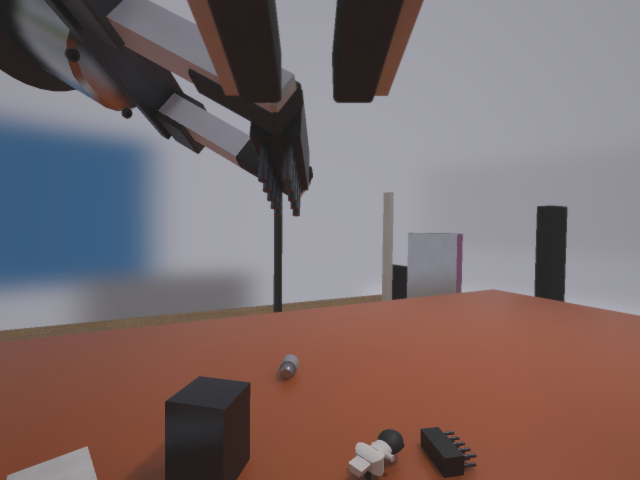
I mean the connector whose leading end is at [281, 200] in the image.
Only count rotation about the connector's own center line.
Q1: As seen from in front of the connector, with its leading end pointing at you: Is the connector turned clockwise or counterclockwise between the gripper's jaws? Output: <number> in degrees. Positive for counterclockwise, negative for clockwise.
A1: -0.9
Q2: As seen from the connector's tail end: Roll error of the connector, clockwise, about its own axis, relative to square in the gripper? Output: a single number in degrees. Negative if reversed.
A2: -0.9
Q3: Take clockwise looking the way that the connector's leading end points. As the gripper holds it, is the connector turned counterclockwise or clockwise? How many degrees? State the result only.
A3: Counterclockwise, 0.9°
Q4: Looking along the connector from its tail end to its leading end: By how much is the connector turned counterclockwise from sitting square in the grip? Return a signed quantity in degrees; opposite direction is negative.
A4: 0.9
